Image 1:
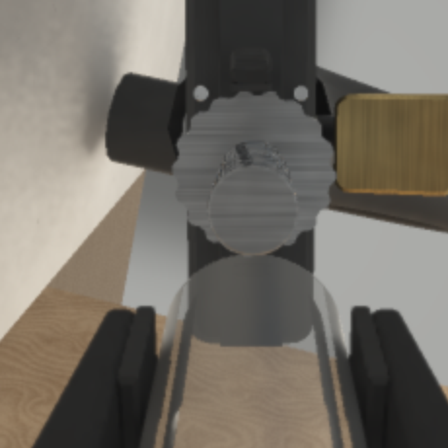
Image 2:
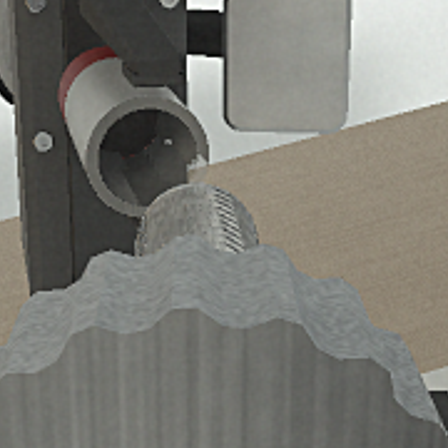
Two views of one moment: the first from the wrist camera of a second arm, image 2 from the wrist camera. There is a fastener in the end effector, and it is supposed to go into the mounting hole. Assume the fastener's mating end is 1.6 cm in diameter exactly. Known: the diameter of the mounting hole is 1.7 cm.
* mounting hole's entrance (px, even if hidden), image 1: (253, 334)
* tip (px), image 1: (253, 211)
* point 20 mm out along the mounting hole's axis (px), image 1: (253, 265)
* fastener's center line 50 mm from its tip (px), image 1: (253, 175)
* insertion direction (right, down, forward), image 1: [0.00, 0.34, -0.94]
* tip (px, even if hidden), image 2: (196, 238)
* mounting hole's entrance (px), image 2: (148, 158)
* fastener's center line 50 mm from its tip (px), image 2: (198, 423)
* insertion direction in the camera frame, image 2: [-0.20, -0.30, 0.93]
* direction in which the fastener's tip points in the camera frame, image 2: [0.00, -0.31, 0.95]
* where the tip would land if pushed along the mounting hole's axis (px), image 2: (145, 158)
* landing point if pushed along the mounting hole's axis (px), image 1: (253, 337)

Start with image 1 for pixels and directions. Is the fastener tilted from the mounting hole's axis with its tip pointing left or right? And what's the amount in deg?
0 deg

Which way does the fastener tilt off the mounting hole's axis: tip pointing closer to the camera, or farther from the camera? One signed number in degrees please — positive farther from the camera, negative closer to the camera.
-12

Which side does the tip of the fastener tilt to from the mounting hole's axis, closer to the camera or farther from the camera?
closer

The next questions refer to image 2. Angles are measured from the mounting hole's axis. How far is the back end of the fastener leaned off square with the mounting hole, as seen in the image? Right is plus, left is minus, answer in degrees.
-12°

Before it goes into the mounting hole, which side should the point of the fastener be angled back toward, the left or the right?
It should be angled back toward the left.

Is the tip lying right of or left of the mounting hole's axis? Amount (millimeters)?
left, 0.4 mm
